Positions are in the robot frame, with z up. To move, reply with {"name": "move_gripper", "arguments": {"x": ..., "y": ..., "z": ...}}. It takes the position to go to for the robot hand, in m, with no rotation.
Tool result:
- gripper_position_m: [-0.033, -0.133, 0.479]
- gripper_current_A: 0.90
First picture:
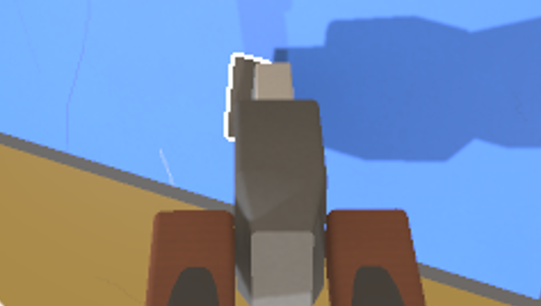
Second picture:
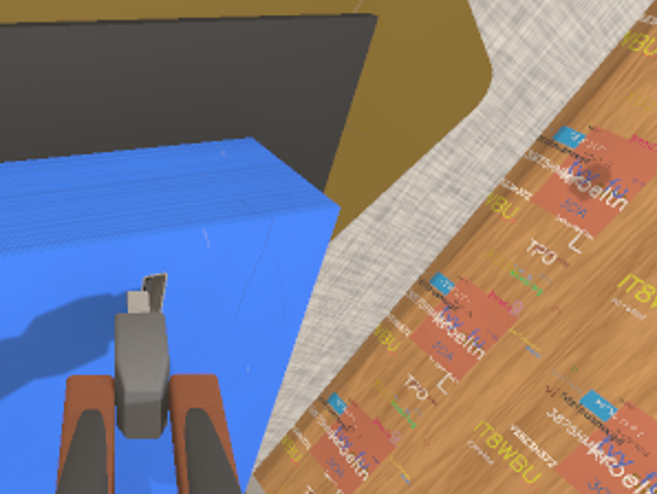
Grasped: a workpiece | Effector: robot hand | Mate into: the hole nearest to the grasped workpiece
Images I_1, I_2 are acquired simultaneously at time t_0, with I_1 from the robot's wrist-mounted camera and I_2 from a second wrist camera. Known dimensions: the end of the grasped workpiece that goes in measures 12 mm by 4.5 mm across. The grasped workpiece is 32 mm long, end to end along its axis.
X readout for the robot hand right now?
-0.033 m
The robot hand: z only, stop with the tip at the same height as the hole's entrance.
{"name": "move_gripper", "arguments": {"x": -0.033, "y": -0.133, "z": 0.477}}
